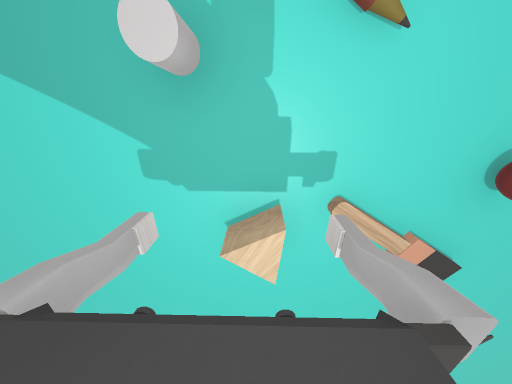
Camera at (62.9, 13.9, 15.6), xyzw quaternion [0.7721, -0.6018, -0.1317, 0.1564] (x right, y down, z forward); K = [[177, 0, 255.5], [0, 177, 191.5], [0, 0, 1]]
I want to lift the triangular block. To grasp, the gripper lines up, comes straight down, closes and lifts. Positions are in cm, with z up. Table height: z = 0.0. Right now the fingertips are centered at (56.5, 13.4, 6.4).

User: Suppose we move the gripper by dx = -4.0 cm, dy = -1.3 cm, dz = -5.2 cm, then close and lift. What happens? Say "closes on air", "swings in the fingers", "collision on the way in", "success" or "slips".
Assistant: success

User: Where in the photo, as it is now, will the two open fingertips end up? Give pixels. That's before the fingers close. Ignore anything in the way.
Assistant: (196, 230) and (304, 231)

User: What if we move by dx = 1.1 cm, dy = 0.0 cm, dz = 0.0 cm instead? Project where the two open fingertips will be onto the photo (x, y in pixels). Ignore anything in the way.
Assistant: (156, 209) and (334, 212)

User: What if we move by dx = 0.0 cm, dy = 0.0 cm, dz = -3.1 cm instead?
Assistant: (177, 202) and (313, 203)

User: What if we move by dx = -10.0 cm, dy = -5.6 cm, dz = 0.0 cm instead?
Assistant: (219, 332) and (341, 334)

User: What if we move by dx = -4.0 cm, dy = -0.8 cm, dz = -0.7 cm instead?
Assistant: (171, 265) and (312, 267)
